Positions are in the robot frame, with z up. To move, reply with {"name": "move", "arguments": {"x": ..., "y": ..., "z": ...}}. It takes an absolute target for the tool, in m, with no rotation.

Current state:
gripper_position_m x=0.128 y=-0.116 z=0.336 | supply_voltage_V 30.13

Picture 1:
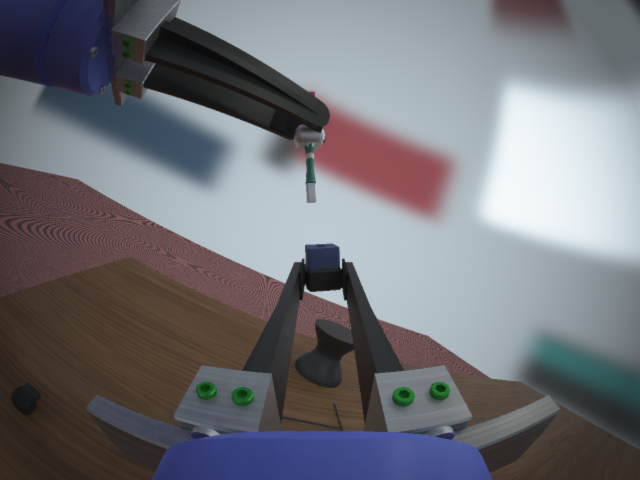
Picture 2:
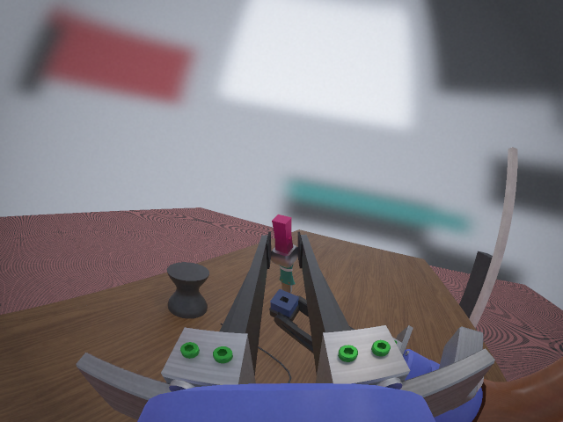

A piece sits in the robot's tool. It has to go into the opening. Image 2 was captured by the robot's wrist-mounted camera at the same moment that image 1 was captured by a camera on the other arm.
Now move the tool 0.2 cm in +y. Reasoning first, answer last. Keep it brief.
Now at x=0.128 y=-0.116 z=0.336
Move by x=0.000 y=0.002 z=0.000
x: 0.128 + 0.000 = 0.128
y: -0.116 + 0.002 = -0.114
z: 0.336 + 0.000 = 0.336
So: {"name": "move", "arguments": {"x": 0.128, "y": -0.114, "z": 0.336}}
